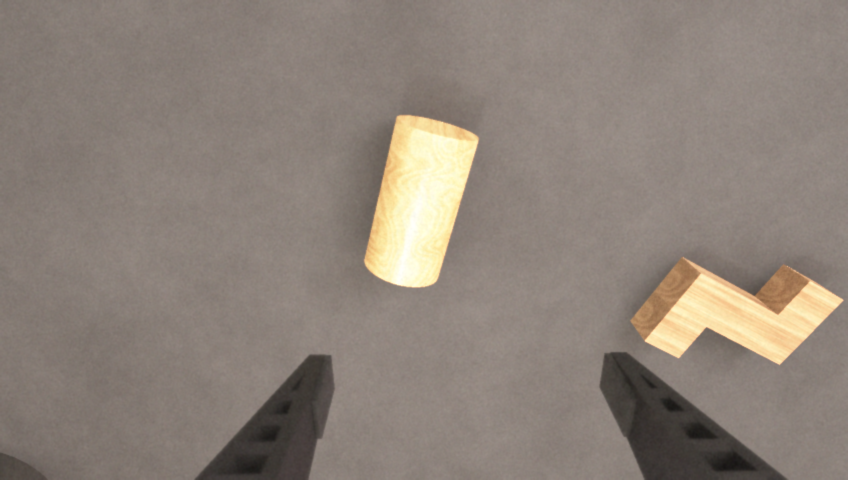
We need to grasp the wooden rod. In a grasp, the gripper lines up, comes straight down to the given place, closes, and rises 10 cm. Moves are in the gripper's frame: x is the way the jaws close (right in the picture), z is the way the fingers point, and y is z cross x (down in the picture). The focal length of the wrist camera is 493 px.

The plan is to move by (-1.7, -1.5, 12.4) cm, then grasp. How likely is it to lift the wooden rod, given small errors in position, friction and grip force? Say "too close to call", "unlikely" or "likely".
likely
